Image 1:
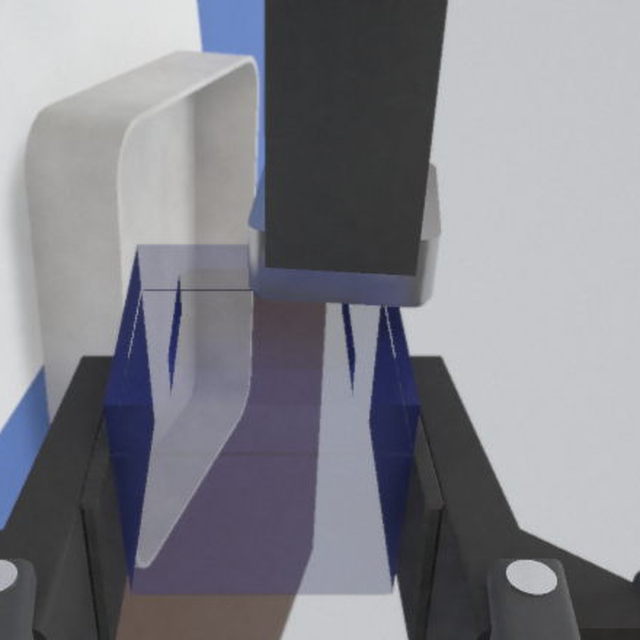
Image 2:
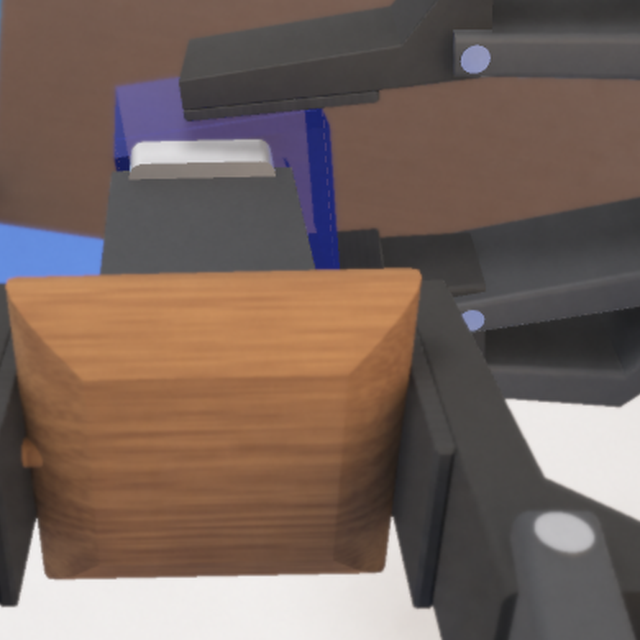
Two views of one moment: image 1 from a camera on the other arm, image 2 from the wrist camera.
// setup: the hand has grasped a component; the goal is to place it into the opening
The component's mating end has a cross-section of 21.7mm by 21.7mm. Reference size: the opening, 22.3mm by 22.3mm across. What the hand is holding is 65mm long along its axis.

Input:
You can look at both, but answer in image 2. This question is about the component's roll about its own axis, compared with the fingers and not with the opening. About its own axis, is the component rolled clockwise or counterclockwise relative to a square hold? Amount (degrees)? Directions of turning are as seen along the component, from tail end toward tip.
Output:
0 degrees
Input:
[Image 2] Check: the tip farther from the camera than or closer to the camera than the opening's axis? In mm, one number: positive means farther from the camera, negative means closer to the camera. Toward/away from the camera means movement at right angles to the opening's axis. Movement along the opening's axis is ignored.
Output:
-10.3
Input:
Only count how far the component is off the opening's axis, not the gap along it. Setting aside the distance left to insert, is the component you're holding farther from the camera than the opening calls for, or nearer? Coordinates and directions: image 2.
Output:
Nearer
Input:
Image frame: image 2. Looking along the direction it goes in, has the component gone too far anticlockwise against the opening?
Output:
No
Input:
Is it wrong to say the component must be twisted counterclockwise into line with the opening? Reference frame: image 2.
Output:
No
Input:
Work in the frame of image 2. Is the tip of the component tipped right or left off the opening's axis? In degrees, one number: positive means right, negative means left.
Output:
2
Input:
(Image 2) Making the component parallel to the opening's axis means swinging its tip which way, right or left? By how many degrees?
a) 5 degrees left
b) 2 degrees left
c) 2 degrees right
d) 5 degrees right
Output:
b
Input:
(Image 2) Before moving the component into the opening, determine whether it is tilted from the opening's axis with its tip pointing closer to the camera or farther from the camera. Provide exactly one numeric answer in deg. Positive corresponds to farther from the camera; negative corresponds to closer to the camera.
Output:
0
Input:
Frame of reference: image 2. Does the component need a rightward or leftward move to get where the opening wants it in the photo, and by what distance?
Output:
Rightward, 4.3 mm
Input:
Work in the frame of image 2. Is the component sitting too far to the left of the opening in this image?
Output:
Yes
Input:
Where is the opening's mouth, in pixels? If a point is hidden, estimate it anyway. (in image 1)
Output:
(261, 315)
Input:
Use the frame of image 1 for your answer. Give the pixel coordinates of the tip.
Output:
(343, 260)
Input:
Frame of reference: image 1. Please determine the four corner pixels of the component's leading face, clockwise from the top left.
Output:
(271, 219), (424, 227), (427, 308), (251, 298)
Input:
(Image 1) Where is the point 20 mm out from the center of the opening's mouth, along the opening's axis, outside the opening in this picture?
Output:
(261, 166)
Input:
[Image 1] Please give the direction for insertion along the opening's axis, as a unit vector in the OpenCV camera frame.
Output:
[0.00, 0.77, 0.63]
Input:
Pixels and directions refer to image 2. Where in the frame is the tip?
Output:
(201, 200)
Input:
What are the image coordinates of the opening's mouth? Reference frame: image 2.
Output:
(233, 237)
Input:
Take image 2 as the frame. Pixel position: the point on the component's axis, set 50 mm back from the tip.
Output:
(211, 390)
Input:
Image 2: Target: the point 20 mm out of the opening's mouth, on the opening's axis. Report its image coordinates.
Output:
(245, 298)
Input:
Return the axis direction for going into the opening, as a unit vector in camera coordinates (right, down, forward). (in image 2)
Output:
[-0.04, -0.53, 0.84]
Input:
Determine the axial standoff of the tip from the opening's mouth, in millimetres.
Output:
5.2 mm
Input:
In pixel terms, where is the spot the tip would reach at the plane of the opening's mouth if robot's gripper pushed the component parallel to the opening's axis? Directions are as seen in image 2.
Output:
(199, 187)
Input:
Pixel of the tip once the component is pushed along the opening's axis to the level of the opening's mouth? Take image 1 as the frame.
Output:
(340, 295)
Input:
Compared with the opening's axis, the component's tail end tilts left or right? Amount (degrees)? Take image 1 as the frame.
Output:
0 degrees
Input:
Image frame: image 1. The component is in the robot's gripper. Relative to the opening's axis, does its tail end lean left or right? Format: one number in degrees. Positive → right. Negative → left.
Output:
0
